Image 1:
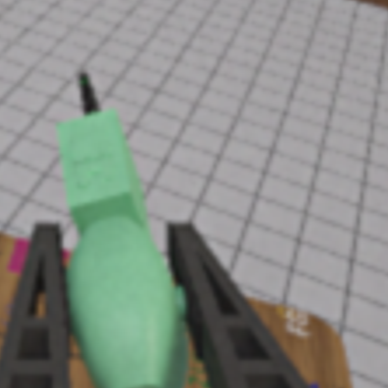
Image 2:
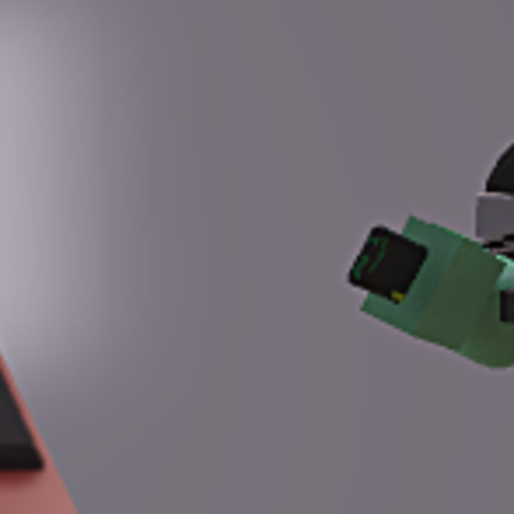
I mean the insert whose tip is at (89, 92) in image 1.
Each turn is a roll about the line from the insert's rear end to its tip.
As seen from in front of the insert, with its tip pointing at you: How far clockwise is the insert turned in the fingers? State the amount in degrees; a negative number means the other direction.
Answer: 17.4

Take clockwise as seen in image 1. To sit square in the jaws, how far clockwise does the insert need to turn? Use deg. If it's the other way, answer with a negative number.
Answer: 17.4
